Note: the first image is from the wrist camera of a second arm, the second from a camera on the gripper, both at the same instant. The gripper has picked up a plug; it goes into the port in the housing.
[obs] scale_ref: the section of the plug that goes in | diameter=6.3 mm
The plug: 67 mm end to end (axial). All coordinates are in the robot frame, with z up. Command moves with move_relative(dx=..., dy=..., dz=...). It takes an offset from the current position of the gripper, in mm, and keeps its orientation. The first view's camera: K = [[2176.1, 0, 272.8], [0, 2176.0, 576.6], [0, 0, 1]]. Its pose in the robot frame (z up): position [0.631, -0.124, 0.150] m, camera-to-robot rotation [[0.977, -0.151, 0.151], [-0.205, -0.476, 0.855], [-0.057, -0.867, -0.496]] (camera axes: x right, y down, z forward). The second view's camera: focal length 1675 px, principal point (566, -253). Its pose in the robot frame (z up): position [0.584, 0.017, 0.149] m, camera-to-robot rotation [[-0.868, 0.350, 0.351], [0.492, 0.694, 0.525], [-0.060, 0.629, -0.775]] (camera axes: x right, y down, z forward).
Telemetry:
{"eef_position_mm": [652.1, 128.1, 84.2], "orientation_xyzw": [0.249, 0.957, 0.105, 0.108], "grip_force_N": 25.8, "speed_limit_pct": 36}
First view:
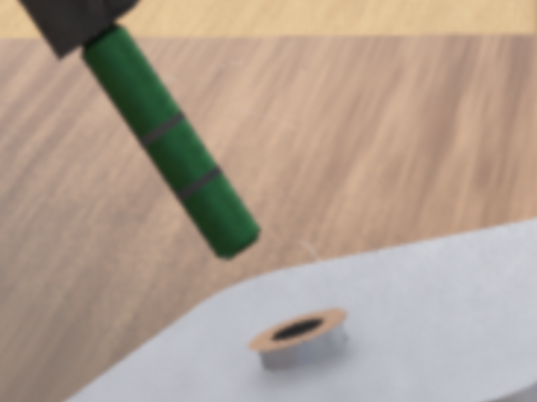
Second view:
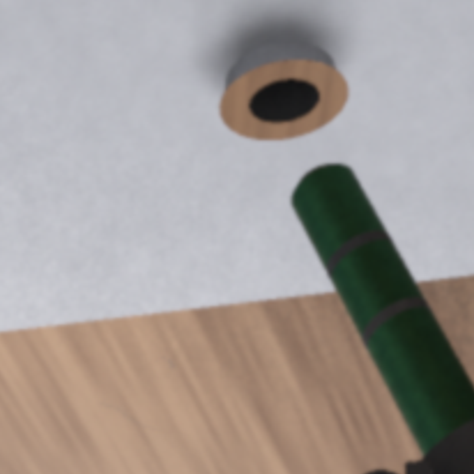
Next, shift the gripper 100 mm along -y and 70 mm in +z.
move_relative(dx=0.0, dy=-100.0, dz=70.0)
